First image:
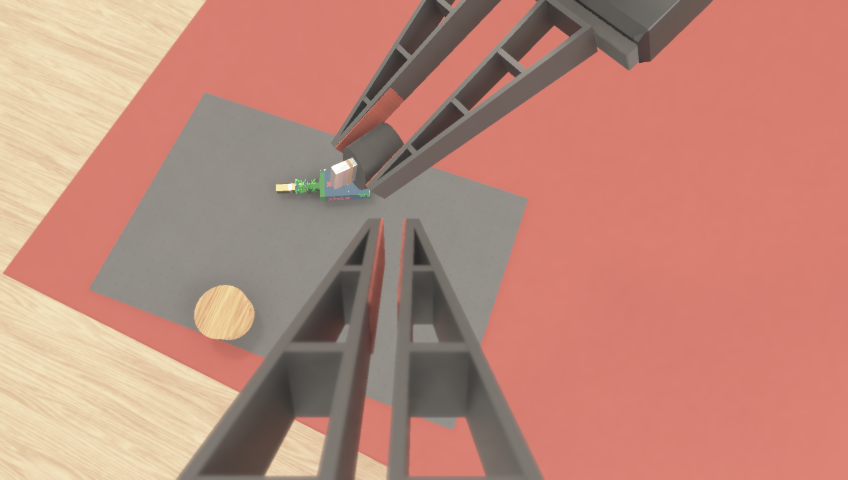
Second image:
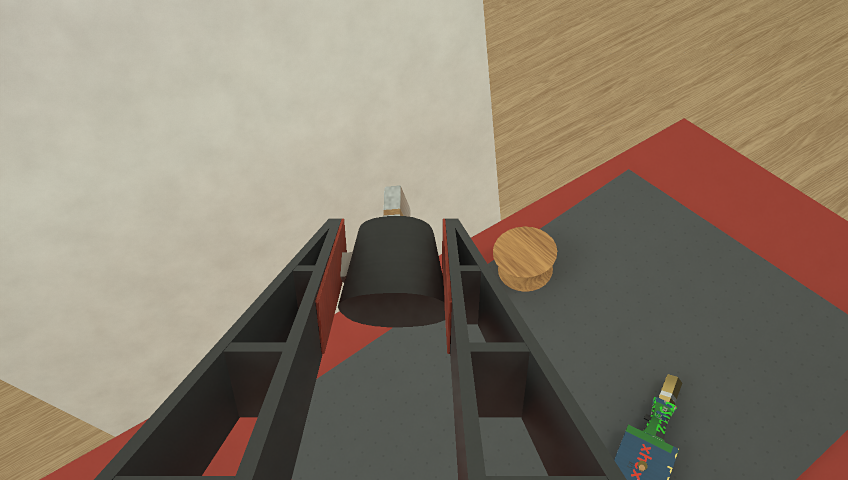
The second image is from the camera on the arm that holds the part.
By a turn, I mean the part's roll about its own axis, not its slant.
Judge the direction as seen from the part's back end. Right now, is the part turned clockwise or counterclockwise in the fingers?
counterclockwise
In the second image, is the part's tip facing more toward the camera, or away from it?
away
